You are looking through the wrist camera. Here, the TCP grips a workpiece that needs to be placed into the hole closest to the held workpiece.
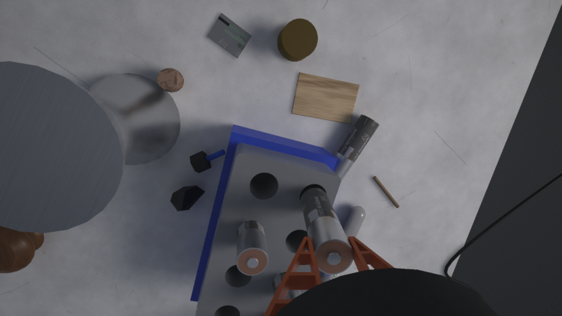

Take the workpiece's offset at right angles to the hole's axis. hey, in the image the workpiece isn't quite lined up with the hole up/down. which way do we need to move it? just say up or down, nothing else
up
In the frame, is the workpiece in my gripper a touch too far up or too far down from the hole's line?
down
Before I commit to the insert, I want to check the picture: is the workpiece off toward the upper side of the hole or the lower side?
It's off toward the lower side in the picture.
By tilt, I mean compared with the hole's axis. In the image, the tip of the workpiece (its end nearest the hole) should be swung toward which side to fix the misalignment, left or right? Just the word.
left
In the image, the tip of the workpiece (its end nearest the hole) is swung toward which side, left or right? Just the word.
right
